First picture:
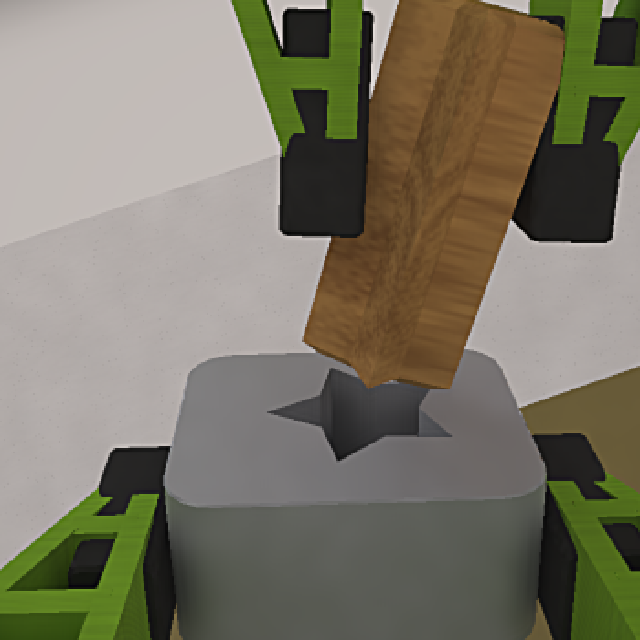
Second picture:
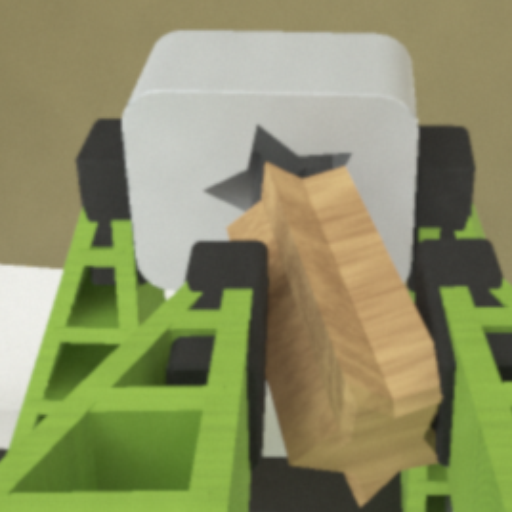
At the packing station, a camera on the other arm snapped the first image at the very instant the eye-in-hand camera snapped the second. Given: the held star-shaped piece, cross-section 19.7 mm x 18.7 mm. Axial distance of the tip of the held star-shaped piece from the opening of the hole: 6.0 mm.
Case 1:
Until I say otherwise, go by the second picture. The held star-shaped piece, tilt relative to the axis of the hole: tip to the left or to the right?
left
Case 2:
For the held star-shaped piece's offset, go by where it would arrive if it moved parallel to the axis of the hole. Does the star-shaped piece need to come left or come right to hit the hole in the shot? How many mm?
Left, 1.5 mm
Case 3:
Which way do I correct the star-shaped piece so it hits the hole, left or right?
left
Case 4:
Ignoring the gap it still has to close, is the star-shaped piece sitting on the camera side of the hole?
Yes
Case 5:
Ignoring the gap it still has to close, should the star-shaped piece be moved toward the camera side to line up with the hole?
No
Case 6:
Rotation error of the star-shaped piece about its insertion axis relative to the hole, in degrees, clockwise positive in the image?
-6
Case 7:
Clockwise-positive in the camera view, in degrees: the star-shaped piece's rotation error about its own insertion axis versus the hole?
-6°
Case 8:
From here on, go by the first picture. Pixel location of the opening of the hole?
(364, 409)
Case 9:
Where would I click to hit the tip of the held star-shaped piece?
(375, 362)
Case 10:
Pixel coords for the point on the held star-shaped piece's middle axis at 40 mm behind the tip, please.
(472, 62)
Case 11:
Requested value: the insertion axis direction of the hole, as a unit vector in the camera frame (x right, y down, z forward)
[0.03, 0.93, 0.37]
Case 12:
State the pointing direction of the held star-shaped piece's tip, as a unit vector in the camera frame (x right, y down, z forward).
[-0.25, 0.90, 0.36]
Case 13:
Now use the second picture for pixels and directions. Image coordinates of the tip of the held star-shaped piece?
(292, 207)
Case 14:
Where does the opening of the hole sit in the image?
(284, 192)
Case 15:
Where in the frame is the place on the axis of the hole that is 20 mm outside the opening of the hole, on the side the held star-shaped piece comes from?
(274, 274)
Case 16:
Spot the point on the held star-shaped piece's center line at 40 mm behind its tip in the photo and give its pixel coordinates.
(367, 404)
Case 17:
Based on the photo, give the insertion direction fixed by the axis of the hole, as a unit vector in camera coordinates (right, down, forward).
[0.03, -0.45, 0.89]
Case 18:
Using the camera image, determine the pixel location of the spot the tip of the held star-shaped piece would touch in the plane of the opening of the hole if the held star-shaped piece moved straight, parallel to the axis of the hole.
(295, 185)
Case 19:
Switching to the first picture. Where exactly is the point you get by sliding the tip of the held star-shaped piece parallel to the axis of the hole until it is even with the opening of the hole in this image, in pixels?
(376, 403)
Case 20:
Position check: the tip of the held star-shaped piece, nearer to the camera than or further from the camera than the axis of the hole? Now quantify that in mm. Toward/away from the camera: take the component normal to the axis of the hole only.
further, 1.6 mm
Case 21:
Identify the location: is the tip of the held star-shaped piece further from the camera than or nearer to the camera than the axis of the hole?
further
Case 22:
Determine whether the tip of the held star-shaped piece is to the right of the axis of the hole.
yes
